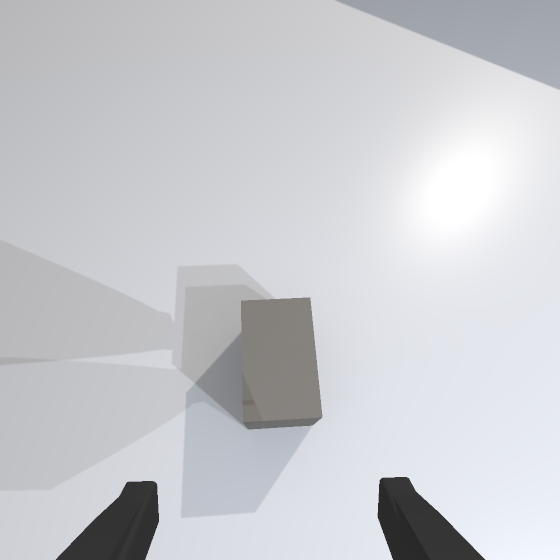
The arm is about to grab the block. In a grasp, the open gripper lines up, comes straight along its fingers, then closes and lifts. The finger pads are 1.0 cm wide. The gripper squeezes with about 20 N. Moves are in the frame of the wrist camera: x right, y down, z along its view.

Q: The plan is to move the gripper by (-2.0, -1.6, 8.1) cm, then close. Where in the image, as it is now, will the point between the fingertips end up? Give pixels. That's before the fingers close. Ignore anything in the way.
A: (231, 368)

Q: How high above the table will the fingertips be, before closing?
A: 1.6 cm

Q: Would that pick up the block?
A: No
